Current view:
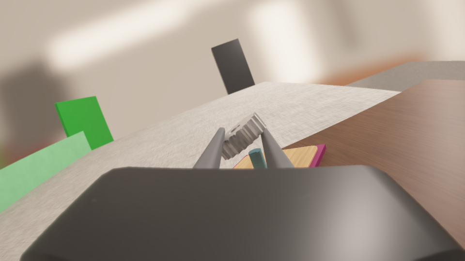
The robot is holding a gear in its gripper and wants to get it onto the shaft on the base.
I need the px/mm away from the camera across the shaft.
0.4
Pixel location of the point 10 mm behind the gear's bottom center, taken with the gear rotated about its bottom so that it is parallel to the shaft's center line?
(240, 129)
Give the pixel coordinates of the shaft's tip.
(254, 151)
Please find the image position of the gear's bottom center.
(245, 142)
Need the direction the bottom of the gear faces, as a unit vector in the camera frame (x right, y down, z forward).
[0.64, 0.76, 0.11]
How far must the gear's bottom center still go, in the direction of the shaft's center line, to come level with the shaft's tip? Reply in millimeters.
8.3 mm
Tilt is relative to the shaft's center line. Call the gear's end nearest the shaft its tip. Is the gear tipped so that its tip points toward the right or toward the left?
Its tip points toward the right.
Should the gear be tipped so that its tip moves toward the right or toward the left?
Its tip should move toward the left.
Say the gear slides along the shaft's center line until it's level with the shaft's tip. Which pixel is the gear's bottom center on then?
(249, 151)
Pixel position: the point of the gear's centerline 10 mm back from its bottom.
(236, 131)
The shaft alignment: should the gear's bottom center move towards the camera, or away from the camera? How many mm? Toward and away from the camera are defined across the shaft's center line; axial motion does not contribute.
Hard to tell from this view: somewhere between 10.0 mm towards and 1.0 mm away. A closer look or another angle would help.
